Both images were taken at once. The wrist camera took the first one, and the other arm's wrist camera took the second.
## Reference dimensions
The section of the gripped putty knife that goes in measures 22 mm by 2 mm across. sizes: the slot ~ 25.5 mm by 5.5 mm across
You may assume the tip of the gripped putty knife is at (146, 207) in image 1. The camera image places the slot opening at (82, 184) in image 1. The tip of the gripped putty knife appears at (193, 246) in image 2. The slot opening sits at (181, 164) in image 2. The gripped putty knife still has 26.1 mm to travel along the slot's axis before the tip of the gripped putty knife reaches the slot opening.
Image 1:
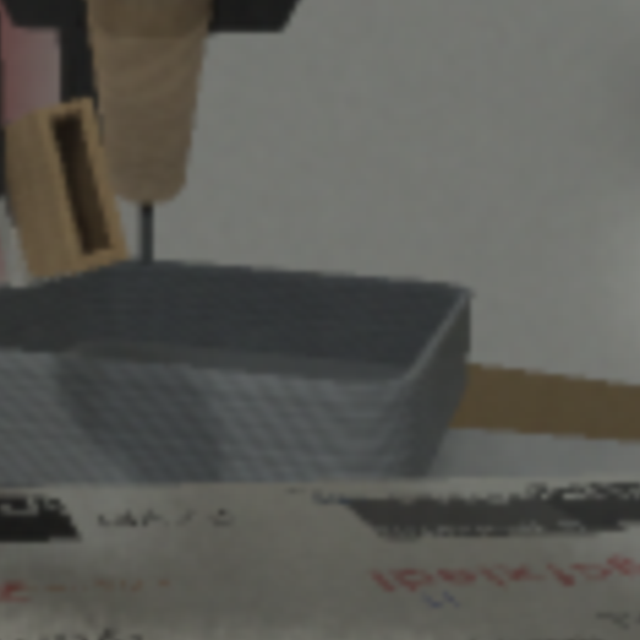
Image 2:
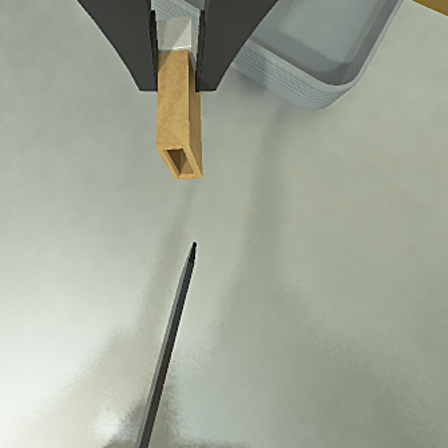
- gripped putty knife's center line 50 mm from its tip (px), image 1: (147, 148)
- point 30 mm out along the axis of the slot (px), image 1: (127, 169)
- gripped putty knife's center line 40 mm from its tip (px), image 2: (155, 390)
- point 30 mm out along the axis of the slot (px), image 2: (181, 255)
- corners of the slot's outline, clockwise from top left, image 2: (165, 150), (182, 149), (194, 175), (180, 176)
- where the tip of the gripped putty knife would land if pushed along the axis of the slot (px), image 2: (192, 170)
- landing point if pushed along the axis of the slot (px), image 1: (105, 217)
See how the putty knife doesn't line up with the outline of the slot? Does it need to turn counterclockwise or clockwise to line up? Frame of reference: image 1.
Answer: counterclockwise
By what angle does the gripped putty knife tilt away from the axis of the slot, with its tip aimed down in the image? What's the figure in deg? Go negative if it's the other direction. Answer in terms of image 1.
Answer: +9.7
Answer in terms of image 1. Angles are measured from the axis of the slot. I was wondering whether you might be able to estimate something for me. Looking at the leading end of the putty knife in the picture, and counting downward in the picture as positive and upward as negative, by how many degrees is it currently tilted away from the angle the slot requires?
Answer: +9.7°
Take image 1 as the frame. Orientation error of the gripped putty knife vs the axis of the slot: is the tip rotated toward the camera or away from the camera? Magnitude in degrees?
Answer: away, 14.2°
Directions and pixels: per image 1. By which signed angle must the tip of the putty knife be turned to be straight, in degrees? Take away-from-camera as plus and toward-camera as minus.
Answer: -14.2°
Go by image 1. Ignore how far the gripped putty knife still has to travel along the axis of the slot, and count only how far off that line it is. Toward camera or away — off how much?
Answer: 2.4 mm away from the camera.
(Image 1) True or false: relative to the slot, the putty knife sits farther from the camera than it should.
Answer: True
